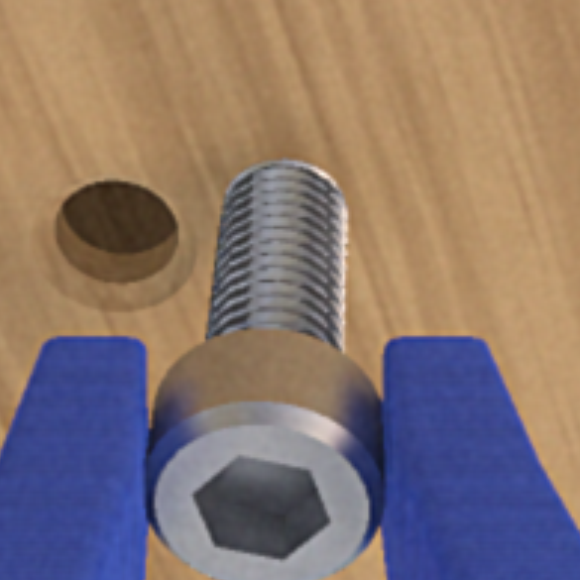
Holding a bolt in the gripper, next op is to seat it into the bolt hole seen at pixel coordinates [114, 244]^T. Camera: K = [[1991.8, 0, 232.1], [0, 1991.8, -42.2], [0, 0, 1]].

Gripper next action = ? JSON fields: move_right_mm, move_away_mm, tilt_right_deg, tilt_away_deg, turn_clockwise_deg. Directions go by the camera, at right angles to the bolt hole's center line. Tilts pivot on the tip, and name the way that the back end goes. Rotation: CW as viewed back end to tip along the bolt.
{"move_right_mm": -15.7, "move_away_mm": 9.0, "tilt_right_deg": 1, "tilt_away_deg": 0, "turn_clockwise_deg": 0}

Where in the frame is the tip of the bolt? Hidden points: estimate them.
(284, 208)

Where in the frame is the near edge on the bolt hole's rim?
(119, 192)

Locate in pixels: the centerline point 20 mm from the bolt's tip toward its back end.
(274, 343)

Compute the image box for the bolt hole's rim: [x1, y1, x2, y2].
[51, 192, 177, 295]

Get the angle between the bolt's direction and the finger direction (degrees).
7

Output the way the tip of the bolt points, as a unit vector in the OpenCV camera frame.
[0.07, -0.46, 0.89]

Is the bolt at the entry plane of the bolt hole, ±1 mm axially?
No

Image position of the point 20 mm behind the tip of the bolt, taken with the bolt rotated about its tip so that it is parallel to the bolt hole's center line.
(277, 342)

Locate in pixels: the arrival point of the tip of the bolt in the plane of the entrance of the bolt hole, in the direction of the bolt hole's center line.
(285, 185)
